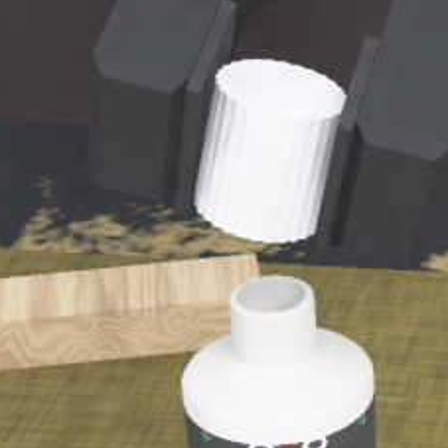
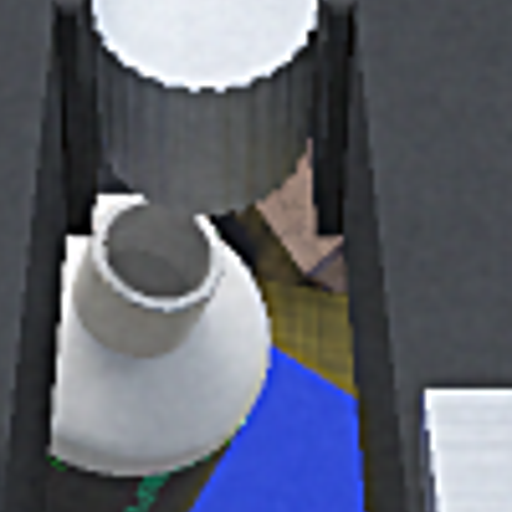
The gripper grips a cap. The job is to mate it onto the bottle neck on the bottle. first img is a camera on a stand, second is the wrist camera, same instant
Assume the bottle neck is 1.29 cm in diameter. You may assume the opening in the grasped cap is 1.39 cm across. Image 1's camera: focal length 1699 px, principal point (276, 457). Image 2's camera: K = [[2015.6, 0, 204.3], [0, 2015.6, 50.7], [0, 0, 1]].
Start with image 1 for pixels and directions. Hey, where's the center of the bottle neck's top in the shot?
(271, 295)
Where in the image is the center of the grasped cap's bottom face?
(257, 209)
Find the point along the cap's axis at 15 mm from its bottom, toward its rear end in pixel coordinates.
(276, 114)
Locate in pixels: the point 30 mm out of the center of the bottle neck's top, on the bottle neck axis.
(257, 107)
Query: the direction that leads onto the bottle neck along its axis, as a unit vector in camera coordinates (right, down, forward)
[0.06, 0.83, 0.56]
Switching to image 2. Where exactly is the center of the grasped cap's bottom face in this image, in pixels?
(204, 127)
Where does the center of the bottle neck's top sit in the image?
(158, 250)
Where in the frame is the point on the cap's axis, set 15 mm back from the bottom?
(204, 25)
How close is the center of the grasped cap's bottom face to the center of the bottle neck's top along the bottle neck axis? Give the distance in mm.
16 mm
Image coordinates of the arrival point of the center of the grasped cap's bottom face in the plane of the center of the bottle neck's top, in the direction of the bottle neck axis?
(162, 220)
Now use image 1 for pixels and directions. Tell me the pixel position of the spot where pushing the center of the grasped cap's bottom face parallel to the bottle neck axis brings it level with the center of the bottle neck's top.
(264, 306)
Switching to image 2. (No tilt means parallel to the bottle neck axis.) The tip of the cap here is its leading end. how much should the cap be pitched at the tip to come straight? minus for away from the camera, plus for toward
+5.7°
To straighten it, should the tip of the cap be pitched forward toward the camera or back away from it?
The tip should be pitched forward toward the camera.
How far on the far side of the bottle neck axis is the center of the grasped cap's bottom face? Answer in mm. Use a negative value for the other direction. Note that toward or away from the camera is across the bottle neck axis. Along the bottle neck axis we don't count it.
3
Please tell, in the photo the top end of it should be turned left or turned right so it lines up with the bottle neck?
right
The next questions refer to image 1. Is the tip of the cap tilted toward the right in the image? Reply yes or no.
no
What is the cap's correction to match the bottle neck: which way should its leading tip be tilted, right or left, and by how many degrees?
Right, 14.3 degrees
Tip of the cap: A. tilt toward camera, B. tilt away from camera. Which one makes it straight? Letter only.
A
